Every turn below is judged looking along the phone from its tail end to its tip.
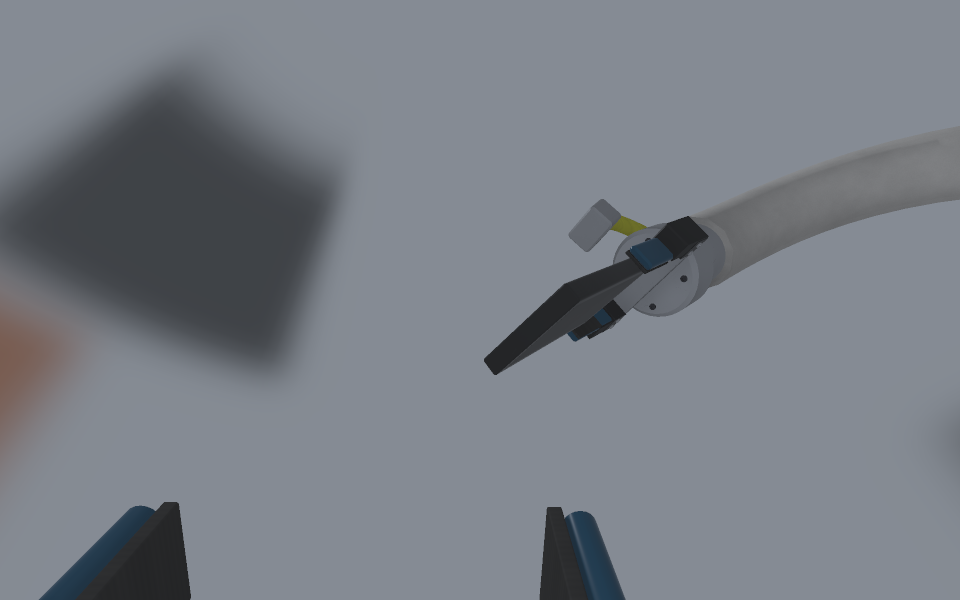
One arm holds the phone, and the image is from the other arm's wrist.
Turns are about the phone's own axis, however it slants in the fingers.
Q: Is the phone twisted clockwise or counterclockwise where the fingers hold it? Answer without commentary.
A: counterclockwise
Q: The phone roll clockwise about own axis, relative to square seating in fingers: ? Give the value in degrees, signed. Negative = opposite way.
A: -3
